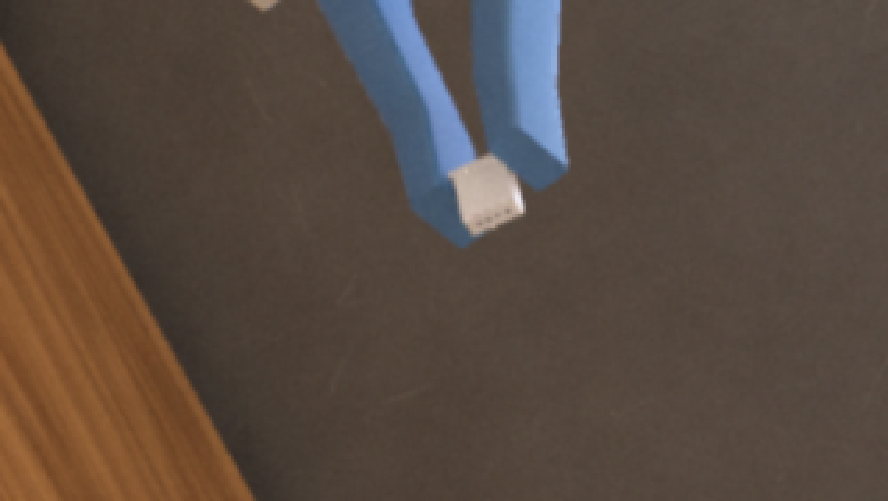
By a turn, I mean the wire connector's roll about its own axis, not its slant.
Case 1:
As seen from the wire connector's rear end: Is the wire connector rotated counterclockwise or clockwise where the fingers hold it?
Counterclockwise
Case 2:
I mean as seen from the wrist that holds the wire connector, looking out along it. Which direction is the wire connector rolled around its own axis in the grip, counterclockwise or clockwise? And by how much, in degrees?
Counterclockwise, 17°
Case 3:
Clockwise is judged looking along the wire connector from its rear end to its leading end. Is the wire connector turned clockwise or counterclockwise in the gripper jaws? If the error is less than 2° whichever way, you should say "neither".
Counterclockwise
